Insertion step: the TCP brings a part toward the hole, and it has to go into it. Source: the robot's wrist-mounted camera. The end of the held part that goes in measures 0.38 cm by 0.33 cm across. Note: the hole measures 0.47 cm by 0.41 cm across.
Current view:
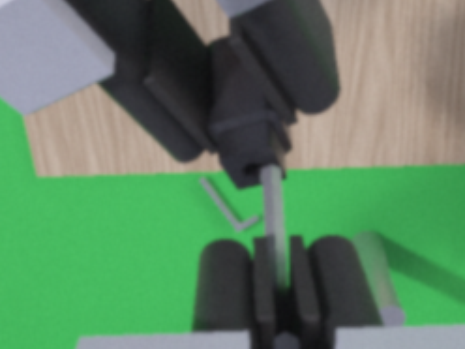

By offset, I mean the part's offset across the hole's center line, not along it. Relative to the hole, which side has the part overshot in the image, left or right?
Right
